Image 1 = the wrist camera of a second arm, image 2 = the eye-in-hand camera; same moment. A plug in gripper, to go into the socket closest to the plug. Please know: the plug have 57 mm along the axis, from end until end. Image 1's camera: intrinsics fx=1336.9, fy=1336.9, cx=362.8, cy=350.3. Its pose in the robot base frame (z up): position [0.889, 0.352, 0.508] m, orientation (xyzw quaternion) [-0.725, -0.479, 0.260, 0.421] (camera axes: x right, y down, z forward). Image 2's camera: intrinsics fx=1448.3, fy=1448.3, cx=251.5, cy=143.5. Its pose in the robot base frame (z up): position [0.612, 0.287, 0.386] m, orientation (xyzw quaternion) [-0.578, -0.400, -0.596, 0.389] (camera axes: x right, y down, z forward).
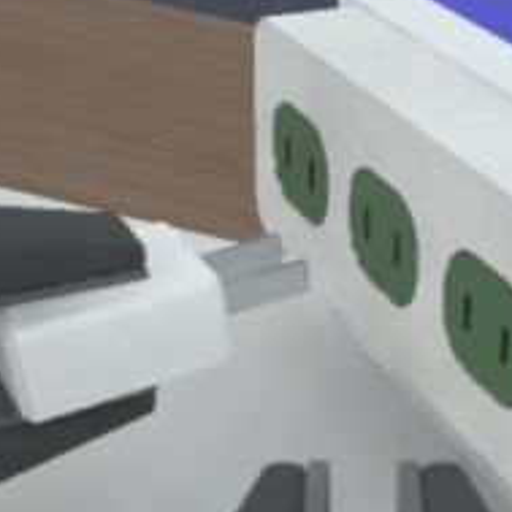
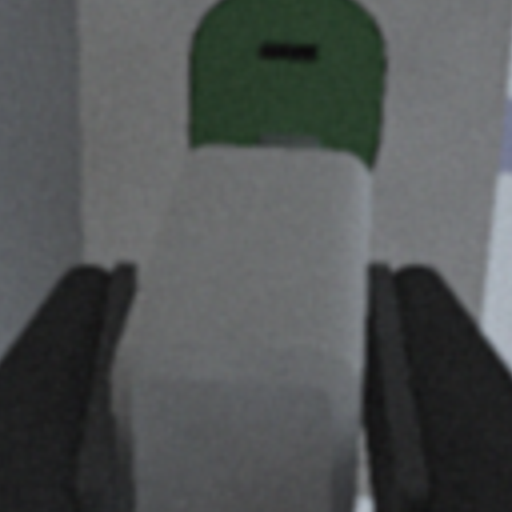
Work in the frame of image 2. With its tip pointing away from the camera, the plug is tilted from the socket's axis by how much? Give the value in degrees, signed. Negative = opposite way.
0

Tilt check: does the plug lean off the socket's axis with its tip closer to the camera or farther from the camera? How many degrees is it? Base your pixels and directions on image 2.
0 deg

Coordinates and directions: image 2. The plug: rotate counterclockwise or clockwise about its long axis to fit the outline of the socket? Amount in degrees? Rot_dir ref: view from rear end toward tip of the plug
2 deg clockwise

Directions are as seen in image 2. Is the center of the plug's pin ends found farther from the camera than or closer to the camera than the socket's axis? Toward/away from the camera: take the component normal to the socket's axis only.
farther

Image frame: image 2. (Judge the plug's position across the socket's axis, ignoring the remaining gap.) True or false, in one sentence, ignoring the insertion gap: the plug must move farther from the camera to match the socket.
False, it must not move farther from the camera.

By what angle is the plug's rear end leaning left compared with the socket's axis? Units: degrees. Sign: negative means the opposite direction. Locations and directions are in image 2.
6

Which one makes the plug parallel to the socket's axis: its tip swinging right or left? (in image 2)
left

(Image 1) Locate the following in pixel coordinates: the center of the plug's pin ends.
(294, 261)

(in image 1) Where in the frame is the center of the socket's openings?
(381, 236)

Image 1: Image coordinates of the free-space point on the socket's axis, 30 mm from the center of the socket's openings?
(239, 264)

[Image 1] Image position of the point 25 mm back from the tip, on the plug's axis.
(169, 297)

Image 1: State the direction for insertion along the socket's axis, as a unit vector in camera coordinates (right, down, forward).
[0.90, -0.21, 0.39]

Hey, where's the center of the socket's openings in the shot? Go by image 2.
(286, 100)

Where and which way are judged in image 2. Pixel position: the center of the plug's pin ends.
(288, 191)

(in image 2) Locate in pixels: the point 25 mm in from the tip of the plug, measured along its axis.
(269, 306)

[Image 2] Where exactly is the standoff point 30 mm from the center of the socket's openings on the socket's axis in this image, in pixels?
(292, 210)

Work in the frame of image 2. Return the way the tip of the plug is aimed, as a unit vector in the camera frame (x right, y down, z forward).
[0.10, -0.41, 0.91]

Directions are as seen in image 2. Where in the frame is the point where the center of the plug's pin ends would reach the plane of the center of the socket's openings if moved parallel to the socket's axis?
(284, 120)

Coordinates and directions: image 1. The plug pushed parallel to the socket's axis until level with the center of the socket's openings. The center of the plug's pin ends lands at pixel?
(388, 242)
